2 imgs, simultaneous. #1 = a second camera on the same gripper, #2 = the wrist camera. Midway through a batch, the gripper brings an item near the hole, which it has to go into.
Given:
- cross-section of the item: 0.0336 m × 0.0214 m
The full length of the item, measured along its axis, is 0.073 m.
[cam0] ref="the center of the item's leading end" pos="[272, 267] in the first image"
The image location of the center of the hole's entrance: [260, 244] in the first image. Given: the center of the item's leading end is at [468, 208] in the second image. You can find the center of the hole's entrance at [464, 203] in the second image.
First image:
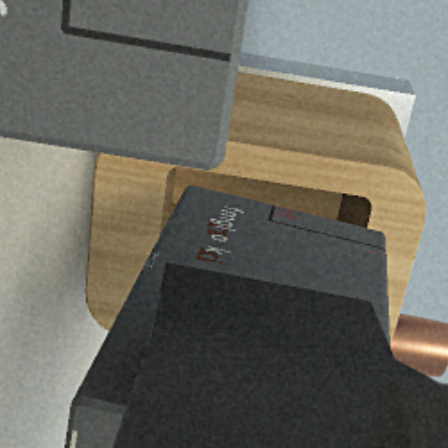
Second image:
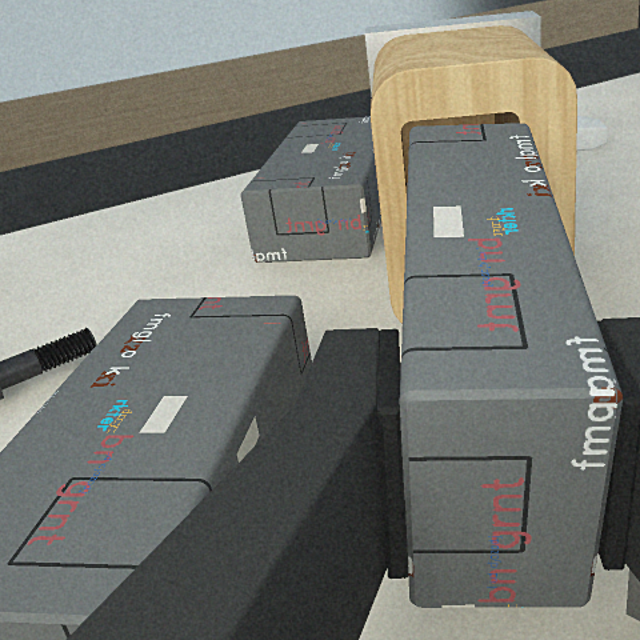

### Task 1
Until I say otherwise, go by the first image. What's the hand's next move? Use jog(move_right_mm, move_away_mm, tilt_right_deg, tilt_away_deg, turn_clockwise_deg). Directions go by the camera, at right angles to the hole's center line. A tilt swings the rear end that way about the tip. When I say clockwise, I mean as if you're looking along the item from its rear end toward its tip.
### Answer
jog(-2.0, -0.4, 5, 4, -3)
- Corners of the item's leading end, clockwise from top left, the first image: [189, 187], [382, 234], [349, 343], [168, 298]
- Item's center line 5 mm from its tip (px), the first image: [269, 278]
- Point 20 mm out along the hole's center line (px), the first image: [259, 296]
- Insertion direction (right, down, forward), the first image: [0.03, -0.57, 0.82]
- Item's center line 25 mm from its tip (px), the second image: [476, 277]
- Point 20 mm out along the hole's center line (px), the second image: [474, 242]
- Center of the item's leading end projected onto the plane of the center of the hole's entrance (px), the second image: [464, 193]
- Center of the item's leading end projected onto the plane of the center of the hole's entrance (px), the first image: [272, 247]
